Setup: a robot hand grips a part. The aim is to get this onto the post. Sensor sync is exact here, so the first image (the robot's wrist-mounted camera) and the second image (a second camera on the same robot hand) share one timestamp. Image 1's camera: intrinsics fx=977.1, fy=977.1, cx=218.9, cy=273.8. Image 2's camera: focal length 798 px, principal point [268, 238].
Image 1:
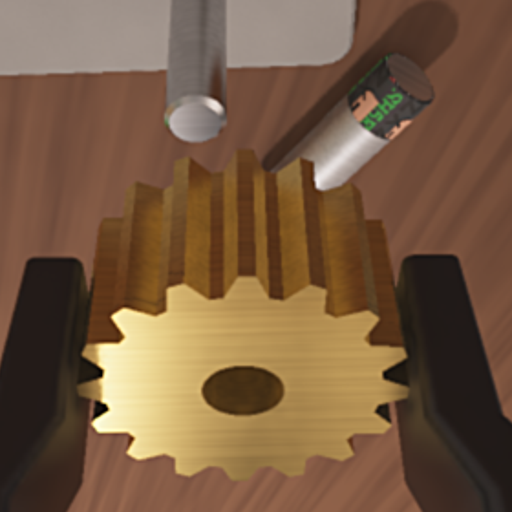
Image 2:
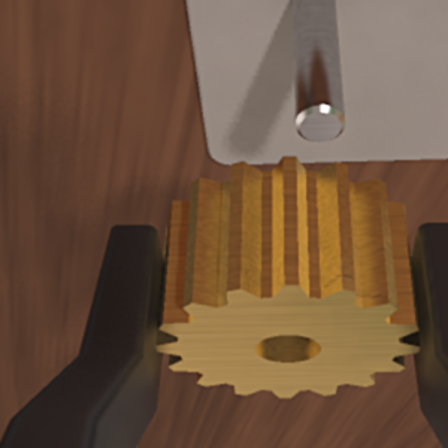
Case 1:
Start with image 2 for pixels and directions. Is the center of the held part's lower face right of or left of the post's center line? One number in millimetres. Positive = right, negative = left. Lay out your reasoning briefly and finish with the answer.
Leading end at [286, 231], post at [320, 127]
Gap along the axis ≈ 29.4 mm
Pushed straight on, it lands at [285, 121]
Its miss has a component of 35.2 px left
Scale that way ≈ 4.77 px/mm
Offset = 35.2 / 4.77 = 7.4 mm
=> -7.4
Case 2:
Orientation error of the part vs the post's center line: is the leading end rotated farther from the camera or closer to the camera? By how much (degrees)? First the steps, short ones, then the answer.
If it were straight, the part would be seen about 51° from end-on
It's seen about 57° from end-on
Its tail end leans 57 - 51 = 6° farther from the camera, so its leading end points closer to the camera
=> 6° closer
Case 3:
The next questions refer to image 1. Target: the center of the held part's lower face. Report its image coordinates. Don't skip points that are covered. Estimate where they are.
[241, 264]
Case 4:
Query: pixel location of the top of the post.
[195, 123]
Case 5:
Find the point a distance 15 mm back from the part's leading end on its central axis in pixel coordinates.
[242, 340]
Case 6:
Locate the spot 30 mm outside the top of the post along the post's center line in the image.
[191, 260]
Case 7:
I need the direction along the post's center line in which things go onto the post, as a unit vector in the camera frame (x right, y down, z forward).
[0.00, -0.79, 0.62]
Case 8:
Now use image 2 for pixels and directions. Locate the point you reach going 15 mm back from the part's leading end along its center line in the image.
[287, 302]
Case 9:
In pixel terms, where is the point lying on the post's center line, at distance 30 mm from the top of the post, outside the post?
[326, 239]
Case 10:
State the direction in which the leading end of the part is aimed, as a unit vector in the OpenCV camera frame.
[0.00, -0.84, 0.54]
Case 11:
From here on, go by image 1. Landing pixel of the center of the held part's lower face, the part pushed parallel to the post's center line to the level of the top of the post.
[239, 130]
